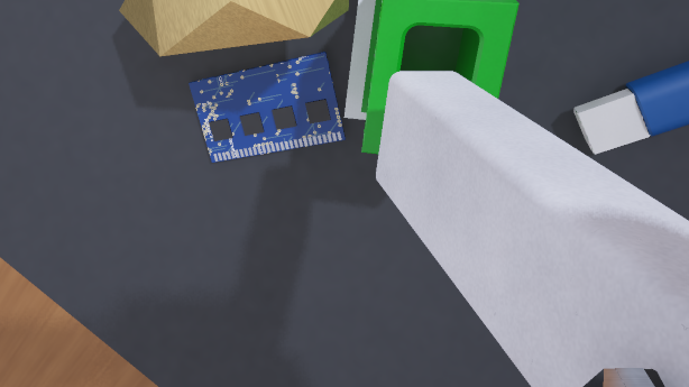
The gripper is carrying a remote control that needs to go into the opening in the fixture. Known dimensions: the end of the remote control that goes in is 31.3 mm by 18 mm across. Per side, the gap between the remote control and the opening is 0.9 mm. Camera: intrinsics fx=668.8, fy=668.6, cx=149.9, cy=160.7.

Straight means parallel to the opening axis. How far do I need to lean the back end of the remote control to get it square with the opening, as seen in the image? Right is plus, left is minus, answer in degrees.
-18.4°

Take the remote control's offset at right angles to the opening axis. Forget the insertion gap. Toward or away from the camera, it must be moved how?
Toward the camera

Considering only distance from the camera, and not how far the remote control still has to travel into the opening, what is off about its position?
It is too far from the camera

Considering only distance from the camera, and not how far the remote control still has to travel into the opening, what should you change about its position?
Move it closer to the camera

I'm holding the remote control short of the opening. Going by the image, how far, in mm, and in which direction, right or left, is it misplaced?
5.9 mm, left
